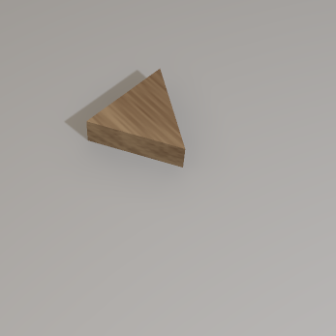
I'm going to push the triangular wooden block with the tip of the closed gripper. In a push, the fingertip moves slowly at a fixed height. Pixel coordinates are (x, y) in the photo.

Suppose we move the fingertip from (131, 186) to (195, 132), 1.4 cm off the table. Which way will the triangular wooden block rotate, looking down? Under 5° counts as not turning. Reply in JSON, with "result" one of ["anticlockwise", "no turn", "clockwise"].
{"result": "anticlockwise"}
